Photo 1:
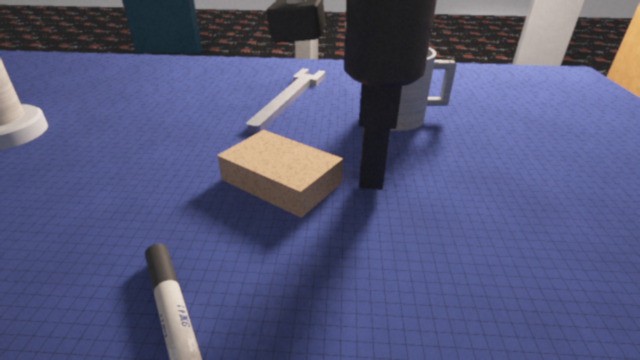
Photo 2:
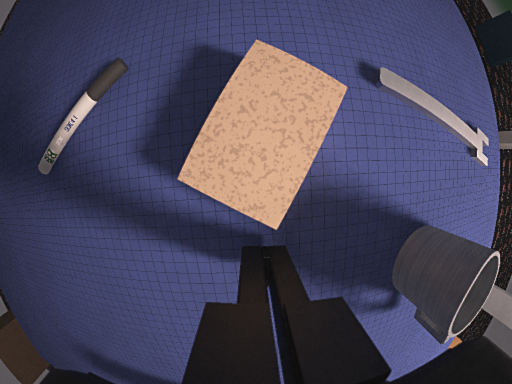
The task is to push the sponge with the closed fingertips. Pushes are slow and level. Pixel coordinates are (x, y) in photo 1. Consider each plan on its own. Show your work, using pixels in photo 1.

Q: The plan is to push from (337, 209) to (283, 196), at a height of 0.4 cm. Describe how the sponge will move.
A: Center of mass: (280, 169)
Looking along the push, its line passes 2.8 cm left of the center of mass.
Pushing on the left turns it clockwise.
Answer: It slides, and turns clockwise by about 15° (seen from above).

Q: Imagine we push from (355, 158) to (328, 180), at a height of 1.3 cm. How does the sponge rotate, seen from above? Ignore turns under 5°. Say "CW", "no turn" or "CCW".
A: Center of mass: (280, 169)
Looking along the push, its line passes 4.8 cm left of the center of mass.
Pushing on the left turns it clockwise.
Answer: CW

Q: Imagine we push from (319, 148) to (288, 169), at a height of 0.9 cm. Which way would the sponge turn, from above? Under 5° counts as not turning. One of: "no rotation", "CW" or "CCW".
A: Center of mass: (280, 169)
The line of the push goes through the center of mass.
That leaves almost no lever to turn it.
Answer: no rotation

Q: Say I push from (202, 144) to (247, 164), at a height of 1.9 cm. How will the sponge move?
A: Center of mass: (280, 169)
Looking along the push, its line passes 1.8 cm right of the center of mass.
Pushing on the right turns it counterclockwise.
Answer: It slides, and turns counterclockwise by about 20° (seen from above).

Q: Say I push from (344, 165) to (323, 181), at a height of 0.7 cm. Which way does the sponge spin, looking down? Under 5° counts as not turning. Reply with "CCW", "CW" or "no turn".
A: Center of mass: (280, 169)
Looking along the push, its line passes 3.9 cm left of the center of mass.
Pushing on the left turns it clockwise.
Answer: CW

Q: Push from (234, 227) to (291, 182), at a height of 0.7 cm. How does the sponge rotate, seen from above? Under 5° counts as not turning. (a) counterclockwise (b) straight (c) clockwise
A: Center of mass: (280, 169)
Looking along the push, its line passes 1.6 cm right of the center of mass.
Pushing on the right turns it counterclockwise.
Answer: a
